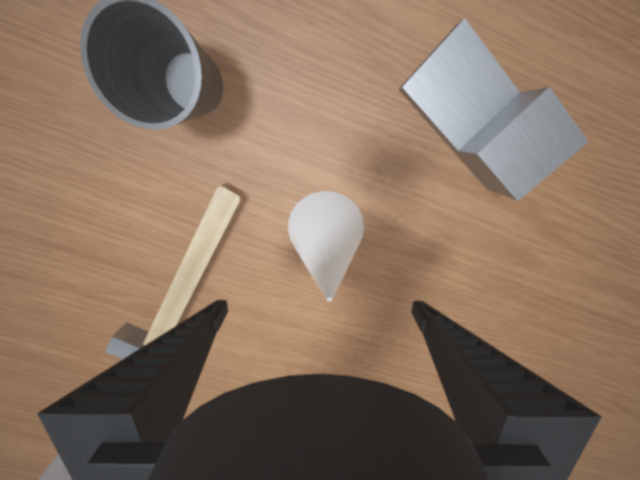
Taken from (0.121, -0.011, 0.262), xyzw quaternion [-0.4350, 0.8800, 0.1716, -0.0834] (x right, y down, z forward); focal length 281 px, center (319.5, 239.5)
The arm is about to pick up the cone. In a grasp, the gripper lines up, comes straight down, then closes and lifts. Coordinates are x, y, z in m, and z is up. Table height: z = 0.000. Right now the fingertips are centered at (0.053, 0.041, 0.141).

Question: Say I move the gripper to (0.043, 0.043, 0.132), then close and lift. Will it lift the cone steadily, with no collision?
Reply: No

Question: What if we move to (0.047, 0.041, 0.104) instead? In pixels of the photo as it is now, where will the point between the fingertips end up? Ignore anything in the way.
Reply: (326, 278)

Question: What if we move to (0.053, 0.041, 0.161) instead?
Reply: (319, 332)
